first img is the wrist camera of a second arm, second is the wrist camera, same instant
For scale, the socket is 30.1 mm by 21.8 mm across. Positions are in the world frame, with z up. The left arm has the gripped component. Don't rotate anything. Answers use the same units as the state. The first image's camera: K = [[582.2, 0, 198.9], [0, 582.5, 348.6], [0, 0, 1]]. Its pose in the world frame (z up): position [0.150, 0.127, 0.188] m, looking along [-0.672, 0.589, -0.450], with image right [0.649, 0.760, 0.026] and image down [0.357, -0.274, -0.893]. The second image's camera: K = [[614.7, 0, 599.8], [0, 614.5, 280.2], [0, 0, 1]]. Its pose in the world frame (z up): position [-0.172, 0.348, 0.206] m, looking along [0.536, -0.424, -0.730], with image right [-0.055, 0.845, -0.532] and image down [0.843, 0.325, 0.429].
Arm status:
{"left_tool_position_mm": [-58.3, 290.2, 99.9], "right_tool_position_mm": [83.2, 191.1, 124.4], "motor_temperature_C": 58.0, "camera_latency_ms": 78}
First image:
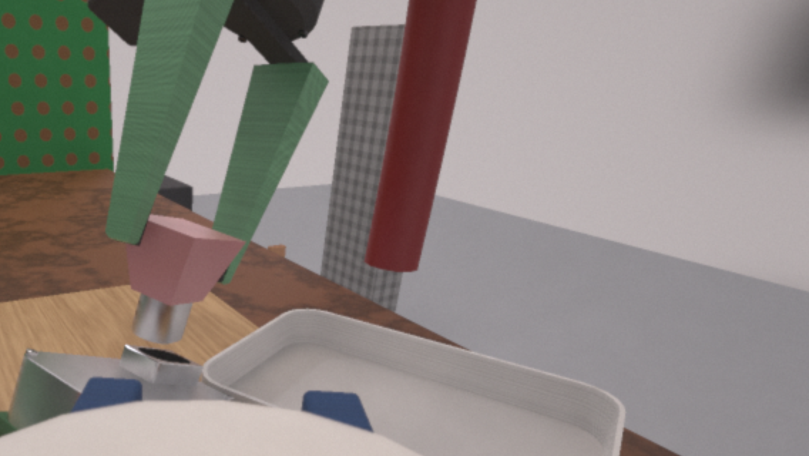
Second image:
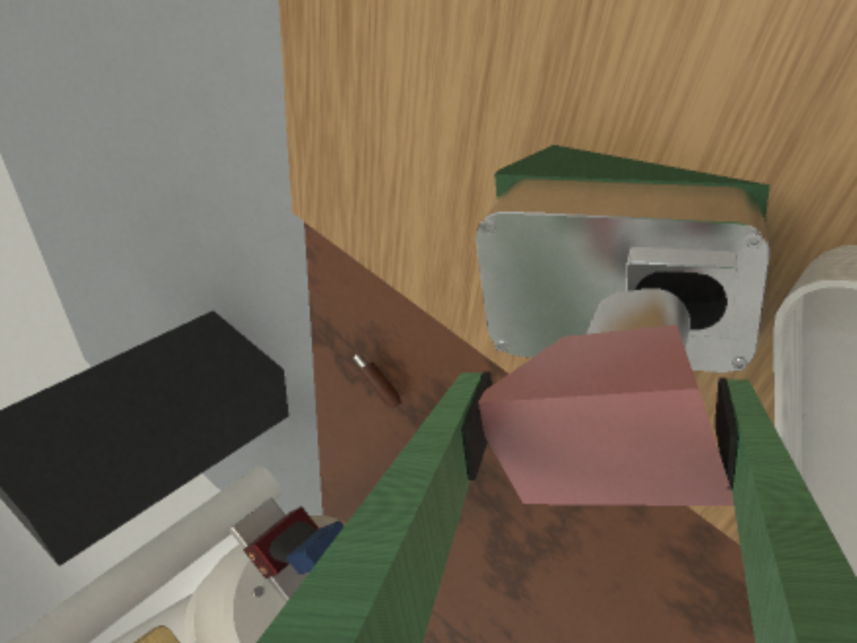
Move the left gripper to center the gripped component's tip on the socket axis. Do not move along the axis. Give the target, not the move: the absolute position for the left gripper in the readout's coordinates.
[-59.5, 300.1, 95.5]
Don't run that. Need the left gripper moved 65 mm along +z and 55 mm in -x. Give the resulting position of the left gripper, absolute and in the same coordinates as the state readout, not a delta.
[-113.3, 290.2, 164.9]
